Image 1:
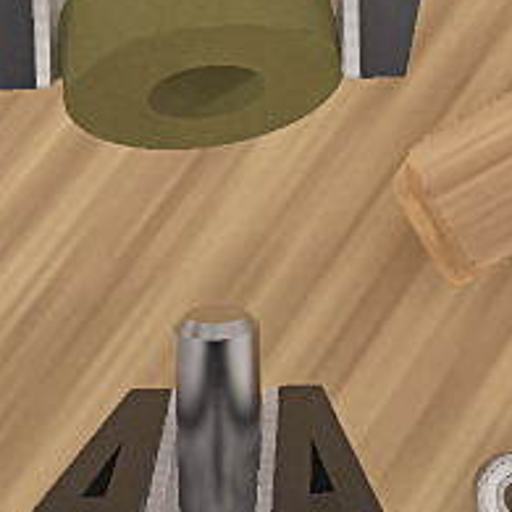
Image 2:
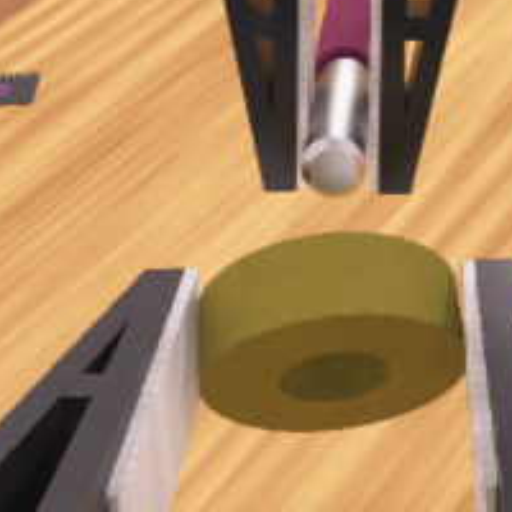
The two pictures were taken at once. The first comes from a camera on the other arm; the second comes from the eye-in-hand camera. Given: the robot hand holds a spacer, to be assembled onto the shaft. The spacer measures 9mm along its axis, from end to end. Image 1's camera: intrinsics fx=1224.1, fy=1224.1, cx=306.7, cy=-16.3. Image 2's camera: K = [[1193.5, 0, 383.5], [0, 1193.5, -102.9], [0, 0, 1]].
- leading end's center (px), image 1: (206, 93)
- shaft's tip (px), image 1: (216, 313)
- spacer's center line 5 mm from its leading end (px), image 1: (200, 49)
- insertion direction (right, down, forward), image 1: [0.03, 1.00, 0.05]
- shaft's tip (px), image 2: (333, 171)
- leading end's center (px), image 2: (327, 296)
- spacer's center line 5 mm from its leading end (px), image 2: (332, 340)
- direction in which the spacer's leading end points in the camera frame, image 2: [-0.12, -0.70, 0.70]
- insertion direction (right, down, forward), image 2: [0.02, -0.21, 0.98]
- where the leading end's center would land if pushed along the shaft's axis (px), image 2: (338, 207)
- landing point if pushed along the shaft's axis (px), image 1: (213, 298)
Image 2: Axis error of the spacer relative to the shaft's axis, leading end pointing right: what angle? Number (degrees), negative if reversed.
-12
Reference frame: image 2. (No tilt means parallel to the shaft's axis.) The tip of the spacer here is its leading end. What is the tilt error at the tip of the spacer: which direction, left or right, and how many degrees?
Left, 12°
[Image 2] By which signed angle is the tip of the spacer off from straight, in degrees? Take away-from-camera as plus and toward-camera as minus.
-32°
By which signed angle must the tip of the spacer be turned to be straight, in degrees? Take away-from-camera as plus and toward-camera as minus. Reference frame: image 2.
+32°
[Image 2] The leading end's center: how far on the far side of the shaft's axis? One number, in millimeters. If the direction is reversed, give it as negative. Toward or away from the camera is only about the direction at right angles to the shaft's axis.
4.8
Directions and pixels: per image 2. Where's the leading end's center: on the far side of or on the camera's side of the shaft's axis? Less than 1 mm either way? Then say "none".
far side
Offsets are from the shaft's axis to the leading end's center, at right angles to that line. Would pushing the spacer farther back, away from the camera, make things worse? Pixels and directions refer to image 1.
Yes
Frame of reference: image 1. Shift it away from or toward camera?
Toward
